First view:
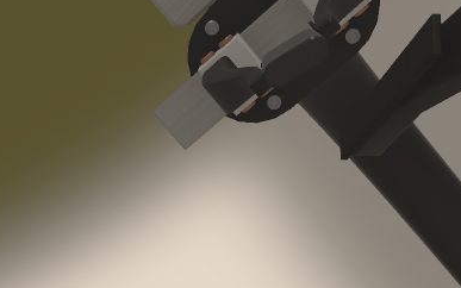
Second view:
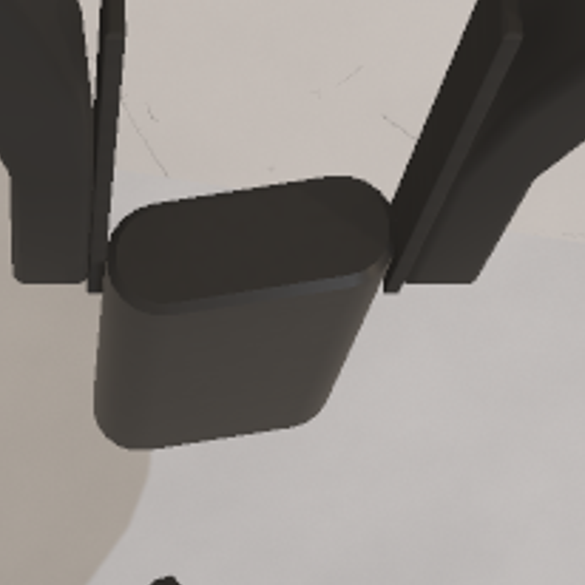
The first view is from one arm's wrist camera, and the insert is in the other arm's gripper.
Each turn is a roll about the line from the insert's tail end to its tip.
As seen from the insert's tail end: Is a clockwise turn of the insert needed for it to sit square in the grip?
yes
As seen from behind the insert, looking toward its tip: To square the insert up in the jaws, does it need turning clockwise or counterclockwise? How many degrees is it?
clockwise, 9°
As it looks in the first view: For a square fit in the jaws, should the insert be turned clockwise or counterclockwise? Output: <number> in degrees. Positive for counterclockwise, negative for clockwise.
+9
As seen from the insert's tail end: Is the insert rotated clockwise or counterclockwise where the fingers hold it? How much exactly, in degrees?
counterclockwise, 9°
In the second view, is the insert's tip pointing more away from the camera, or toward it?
away
